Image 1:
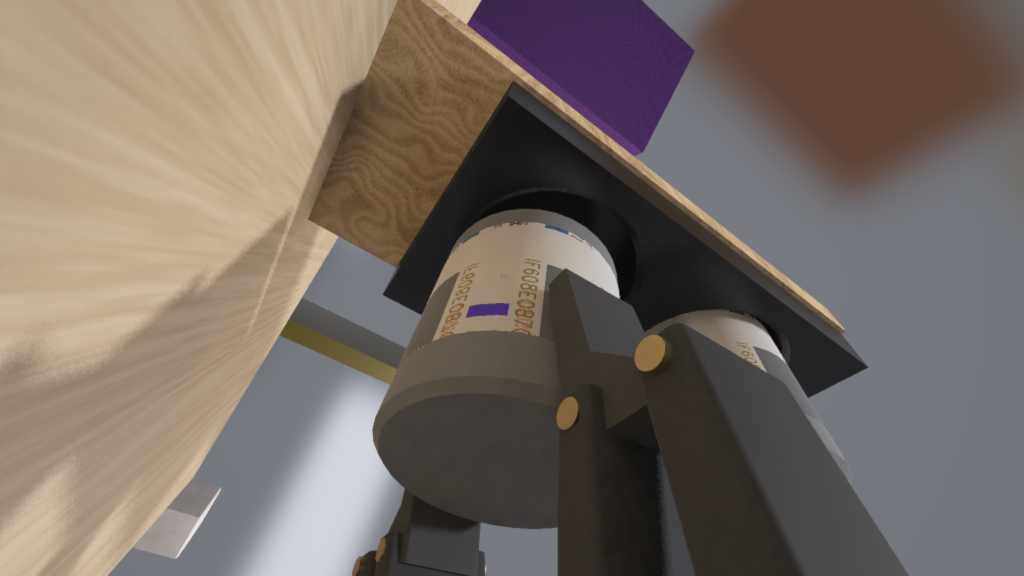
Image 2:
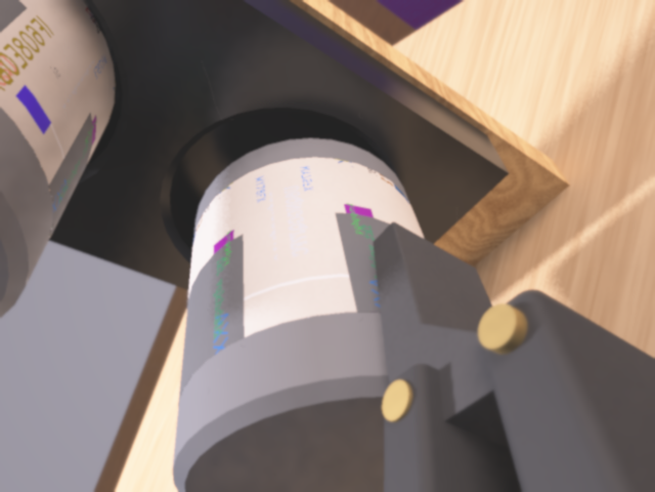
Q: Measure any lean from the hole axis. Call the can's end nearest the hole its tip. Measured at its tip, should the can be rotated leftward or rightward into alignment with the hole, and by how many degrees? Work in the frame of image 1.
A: Leftward, 4°
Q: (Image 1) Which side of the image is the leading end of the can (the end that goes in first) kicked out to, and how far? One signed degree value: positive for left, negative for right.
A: -4°
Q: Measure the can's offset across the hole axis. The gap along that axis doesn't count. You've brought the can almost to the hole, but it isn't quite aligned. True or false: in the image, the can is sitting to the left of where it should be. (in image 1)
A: True
